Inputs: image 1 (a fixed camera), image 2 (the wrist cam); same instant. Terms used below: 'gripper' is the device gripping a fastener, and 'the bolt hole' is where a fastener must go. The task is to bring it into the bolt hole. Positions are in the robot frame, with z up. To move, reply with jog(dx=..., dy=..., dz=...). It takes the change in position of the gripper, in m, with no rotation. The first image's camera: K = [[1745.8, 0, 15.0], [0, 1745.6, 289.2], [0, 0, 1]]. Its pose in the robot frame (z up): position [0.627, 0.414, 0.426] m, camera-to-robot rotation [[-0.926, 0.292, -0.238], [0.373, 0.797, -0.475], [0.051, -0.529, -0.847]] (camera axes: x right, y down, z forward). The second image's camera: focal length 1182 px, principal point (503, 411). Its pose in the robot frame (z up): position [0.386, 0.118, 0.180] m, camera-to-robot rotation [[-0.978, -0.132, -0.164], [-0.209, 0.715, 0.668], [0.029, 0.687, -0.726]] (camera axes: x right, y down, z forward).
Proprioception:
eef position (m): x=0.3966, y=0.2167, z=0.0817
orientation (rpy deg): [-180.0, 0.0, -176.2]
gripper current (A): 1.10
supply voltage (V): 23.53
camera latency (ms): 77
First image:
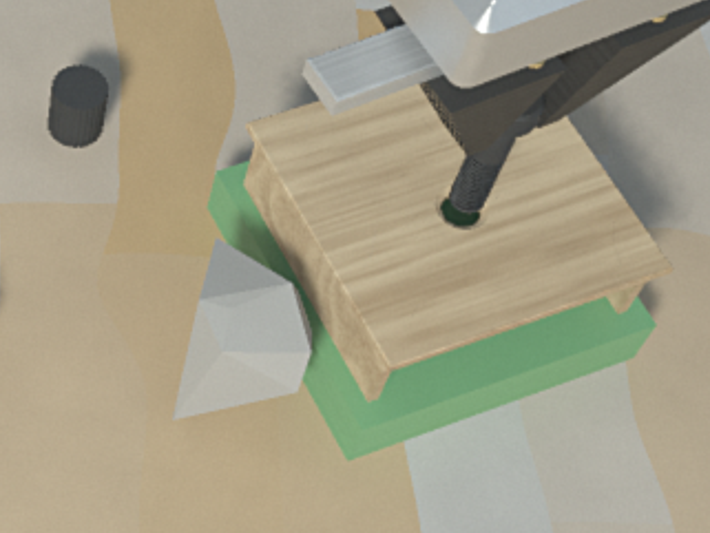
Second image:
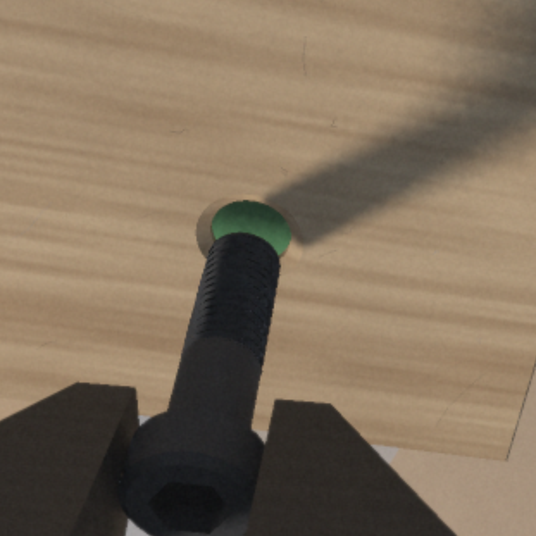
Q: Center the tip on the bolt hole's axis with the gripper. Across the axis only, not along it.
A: jog(dx=-0.0001, dy=-0.0003, dz=0.0000)
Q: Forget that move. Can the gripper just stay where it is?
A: jog(dx=0.0000, dy=0.0000, dz=0.0000)
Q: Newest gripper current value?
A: 1.10 A
